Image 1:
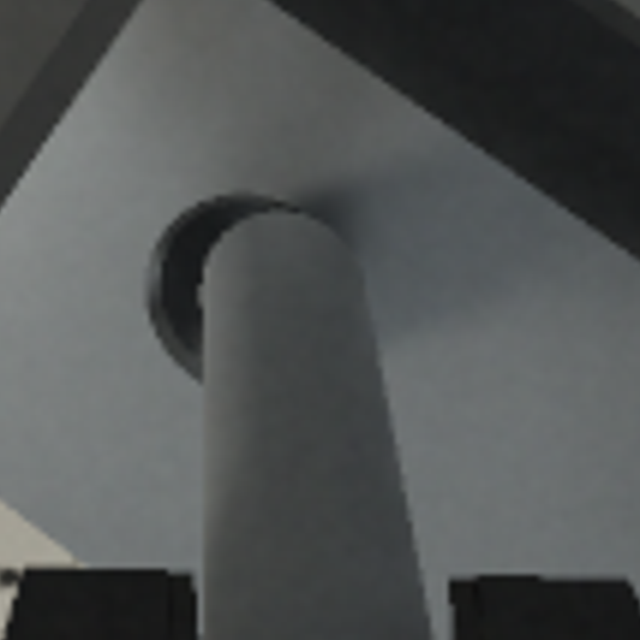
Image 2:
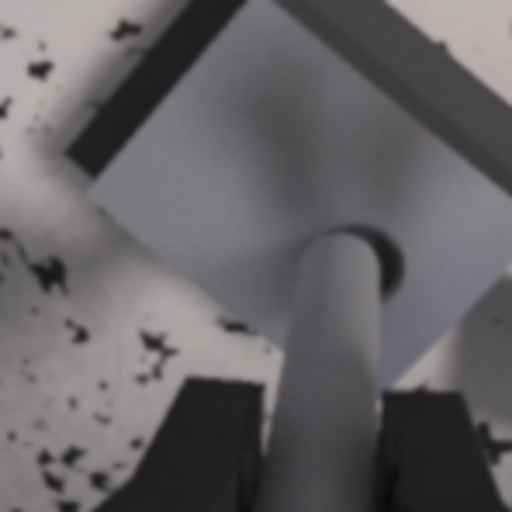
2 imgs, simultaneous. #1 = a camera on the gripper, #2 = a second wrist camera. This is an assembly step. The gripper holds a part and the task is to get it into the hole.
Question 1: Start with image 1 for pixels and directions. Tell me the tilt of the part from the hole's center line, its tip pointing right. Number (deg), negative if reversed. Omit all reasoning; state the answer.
-1

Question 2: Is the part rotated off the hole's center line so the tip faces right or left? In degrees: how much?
Left, 1°

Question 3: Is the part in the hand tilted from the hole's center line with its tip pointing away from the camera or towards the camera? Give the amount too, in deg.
Away, 2°

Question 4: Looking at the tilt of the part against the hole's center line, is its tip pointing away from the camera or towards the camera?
Away

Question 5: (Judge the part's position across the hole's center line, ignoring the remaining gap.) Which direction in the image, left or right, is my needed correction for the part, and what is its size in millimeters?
Left, 3.3 mm

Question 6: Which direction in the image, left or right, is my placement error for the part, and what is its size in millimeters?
Right, 3.3 mm

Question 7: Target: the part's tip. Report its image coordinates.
(284, 295)

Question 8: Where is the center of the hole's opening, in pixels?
(246, 295)

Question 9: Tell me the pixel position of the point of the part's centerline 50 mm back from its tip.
(315, 619)

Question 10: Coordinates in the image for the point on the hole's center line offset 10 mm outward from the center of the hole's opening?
(247, 350)

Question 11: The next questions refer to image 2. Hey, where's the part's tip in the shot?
(339, 269)

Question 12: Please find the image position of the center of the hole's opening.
(357, 267)

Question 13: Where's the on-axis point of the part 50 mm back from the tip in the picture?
(326, 404)

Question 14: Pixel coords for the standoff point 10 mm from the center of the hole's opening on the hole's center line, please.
(357, 287)

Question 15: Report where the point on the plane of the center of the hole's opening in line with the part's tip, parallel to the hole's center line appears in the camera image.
(339, 268)

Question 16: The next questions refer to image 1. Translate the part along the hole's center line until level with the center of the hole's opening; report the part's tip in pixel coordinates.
(283, 292)
